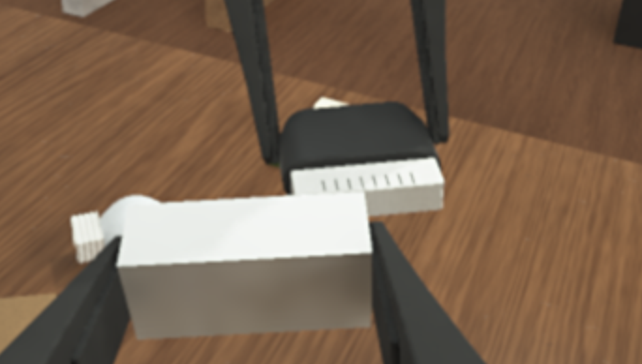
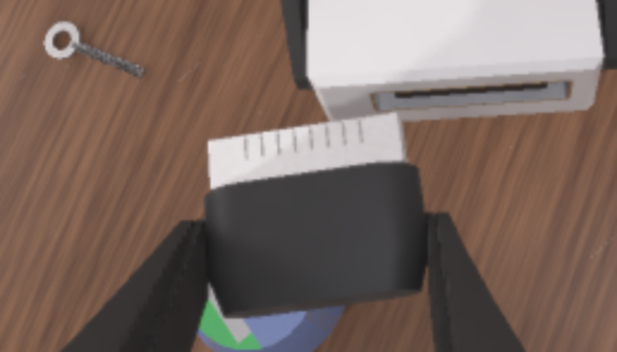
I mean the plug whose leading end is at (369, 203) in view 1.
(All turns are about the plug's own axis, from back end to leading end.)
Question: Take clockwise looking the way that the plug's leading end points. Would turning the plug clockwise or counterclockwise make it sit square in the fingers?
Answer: clockwise
